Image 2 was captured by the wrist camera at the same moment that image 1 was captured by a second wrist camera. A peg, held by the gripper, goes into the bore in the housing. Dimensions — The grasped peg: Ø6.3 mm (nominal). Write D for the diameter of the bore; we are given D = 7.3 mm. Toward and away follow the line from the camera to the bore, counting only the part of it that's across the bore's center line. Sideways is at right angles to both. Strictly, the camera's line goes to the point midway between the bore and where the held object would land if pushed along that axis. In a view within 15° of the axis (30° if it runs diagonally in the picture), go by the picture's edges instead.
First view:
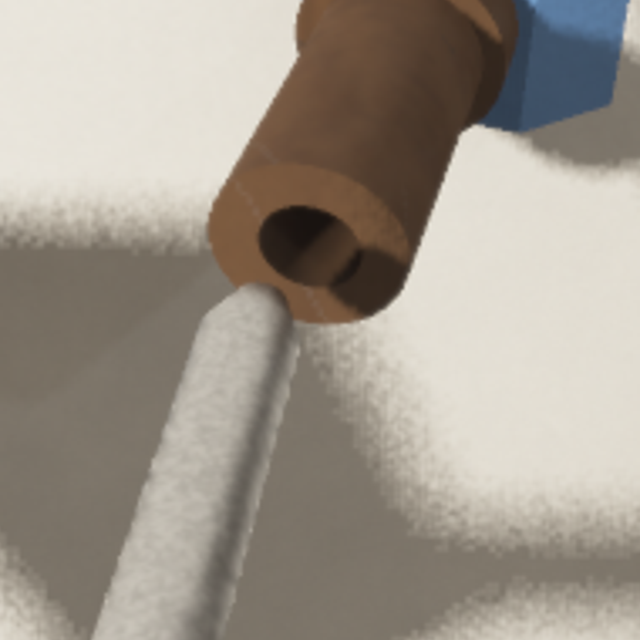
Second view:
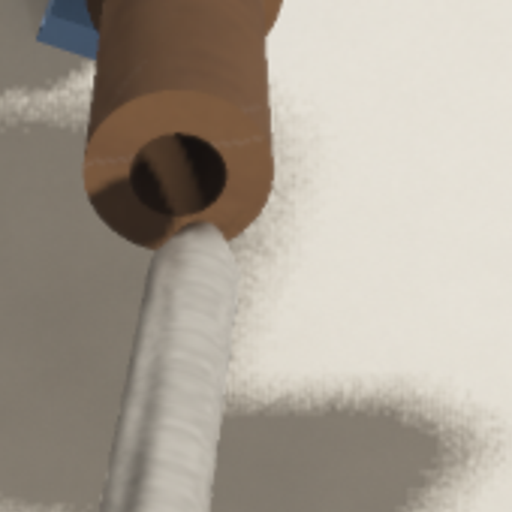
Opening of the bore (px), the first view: (310, 247)
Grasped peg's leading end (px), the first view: (262, 299)
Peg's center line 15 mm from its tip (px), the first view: (210, 467)
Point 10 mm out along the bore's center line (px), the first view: (270, 332)
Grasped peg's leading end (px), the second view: (200, 239)
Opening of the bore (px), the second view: (178, 175)
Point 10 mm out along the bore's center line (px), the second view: (175, 257)
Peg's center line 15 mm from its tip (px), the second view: (174, 392)
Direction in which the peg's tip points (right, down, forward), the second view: [0.15, -0.74, 0.66]
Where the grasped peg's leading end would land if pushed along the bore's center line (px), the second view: (200, 171)
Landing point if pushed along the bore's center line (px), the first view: (296, 229)
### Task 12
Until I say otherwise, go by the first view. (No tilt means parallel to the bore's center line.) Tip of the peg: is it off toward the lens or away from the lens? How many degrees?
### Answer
Toward the lens, 3°
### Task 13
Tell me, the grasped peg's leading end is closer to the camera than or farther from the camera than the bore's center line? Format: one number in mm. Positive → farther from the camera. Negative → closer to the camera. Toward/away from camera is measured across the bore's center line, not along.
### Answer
-1.1
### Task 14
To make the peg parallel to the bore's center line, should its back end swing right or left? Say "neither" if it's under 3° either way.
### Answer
Left
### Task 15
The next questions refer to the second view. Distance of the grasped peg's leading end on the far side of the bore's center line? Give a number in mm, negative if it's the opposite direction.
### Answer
-0.4
